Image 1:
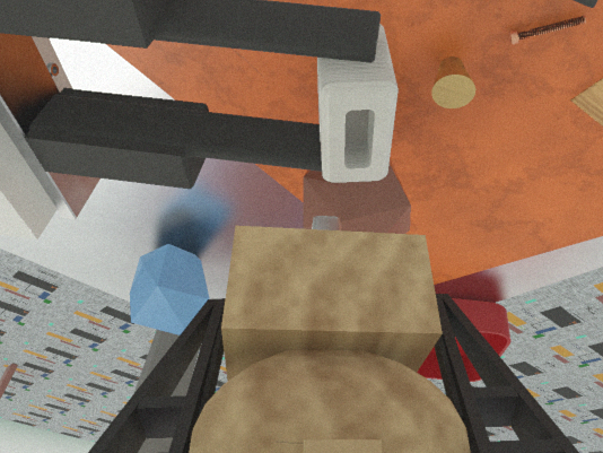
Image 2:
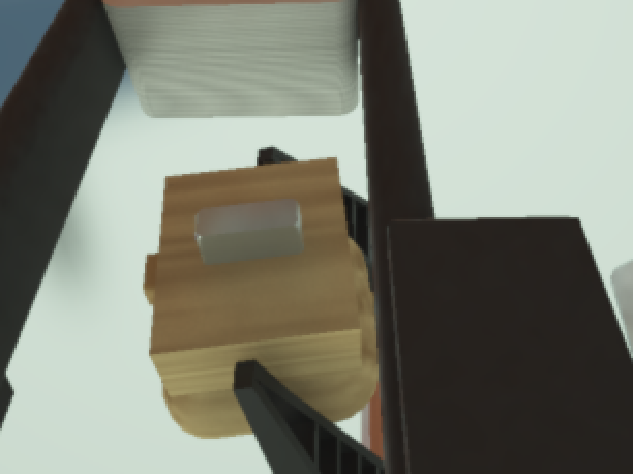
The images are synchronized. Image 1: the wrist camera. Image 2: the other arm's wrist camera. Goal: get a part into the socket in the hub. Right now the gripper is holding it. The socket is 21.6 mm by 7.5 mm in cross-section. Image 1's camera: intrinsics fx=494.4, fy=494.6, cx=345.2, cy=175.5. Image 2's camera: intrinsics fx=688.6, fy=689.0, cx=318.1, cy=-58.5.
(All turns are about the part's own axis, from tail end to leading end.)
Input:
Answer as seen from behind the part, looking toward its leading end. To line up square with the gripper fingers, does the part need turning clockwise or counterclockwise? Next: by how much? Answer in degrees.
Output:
counterclockwise, 7°
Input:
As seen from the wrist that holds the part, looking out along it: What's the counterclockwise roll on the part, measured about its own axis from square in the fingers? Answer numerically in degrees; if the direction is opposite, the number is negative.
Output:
-7
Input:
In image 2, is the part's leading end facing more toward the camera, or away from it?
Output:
toward
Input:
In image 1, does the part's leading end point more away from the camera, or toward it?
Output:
away
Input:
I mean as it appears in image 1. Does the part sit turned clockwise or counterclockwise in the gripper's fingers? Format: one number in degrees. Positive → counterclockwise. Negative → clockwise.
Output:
-7
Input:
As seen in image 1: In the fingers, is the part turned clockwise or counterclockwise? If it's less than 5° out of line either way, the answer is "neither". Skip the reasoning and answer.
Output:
clockwise
